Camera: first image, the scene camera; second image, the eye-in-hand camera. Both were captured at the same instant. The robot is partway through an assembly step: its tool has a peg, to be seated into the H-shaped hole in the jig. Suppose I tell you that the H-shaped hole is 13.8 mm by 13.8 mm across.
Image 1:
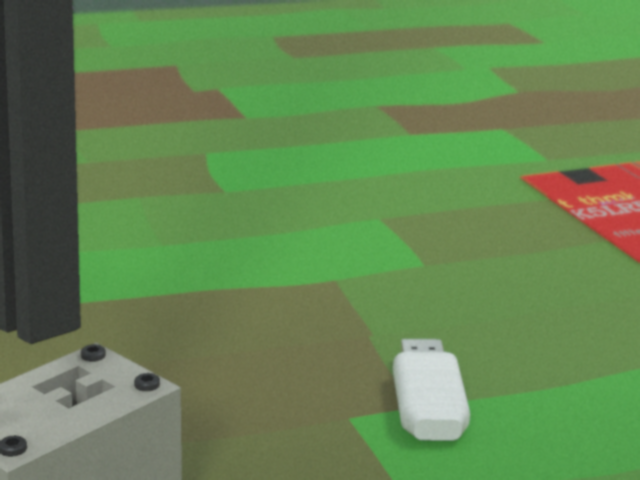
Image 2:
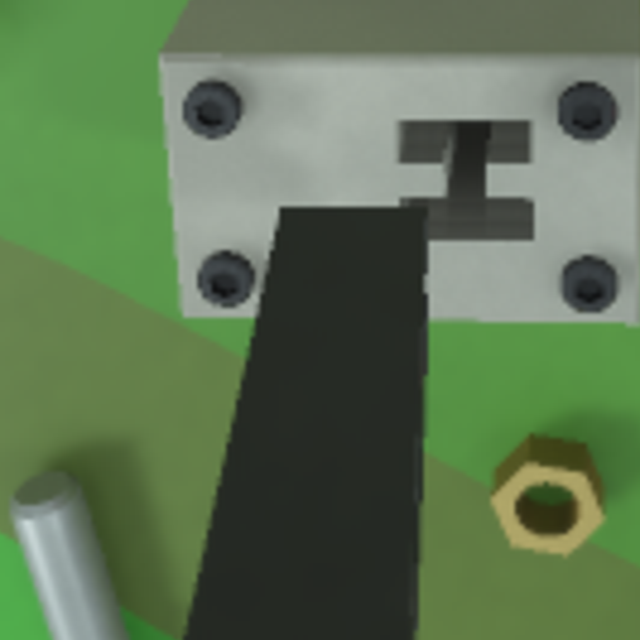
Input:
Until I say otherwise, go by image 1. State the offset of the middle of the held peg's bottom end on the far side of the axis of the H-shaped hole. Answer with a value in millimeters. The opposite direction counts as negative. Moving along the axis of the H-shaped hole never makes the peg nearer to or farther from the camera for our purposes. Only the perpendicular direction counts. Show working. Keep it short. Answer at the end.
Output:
Image 1: tip at [37, 329], H-shaped hole at [73, 386]
Image 2: tip at [355, 269], H-shaped hole at [465, 180]
Let g be the gap along the axis, d the offset away from image 1's camera, and s the offset to the right in image 1
s ≈ -7.3 mm
In image 1 it looks 13.2 mm out along the axis: 0.86 g + 0.5 d + 0.01 s = 13.2
In image 2 it looks 9.8 mm out along the axis: 0.47 g - 0.79 d + 0.39 s = 9.8
Solving: g = 18.4 mm, d = -5.1 mm
Answer: -5.1
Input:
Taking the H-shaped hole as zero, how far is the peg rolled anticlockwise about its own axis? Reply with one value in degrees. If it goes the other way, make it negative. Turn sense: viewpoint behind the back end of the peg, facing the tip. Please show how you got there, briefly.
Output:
Across its tip, its midline runs from [15, 336] to [59, 323]
Matched to the H-shaped hole, that would run from [15, 337] to [59, 323]
So it's rolled about 2° clockwise
Answer: -2
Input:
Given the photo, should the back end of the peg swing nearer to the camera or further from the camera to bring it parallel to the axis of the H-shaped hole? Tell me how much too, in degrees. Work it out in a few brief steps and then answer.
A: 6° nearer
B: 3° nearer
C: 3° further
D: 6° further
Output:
If it were straight, the peg would be seen about 62° from end-on
It's seen about 68° from end-on
Its back end leans 68 - 62 = 6° further from the camera, so its tip points nearer to the camera
Answer: A
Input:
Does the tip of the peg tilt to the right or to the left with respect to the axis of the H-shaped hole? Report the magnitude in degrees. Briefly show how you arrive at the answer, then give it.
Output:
Tip at [37, 329]
50 mm back along its center line: [30, 111]
If it were straight, that would be at [24, 117]
The difference has a component of 5.7 px to the right
At about 4.86 px/mm, that's 5.7 / 4.86 = 1.2 mm
Its back end leans asin(1.2 / 50) = 1° that way, so its tip points to the left
Answer: Left, 1°
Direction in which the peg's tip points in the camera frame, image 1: [-0.03, 0.95, 0.31]
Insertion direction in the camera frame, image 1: [-0.03, 0.91, 0.41]
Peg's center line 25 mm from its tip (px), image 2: [338, 407]
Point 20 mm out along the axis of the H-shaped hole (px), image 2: [448, 281]
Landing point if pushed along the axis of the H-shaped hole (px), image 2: [379, 178]
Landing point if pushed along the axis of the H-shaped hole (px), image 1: [42, 400]
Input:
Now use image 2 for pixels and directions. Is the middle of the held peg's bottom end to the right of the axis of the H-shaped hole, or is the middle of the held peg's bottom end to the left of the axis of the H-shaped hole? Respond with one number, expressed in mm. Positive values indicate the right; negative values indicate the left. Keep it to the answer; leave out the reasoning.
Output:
-8.7
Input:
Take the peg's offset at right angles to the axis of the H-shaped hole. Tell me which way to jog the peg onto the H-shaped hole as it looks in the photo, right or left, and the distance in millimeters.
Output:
Right, 8.7 millimeters
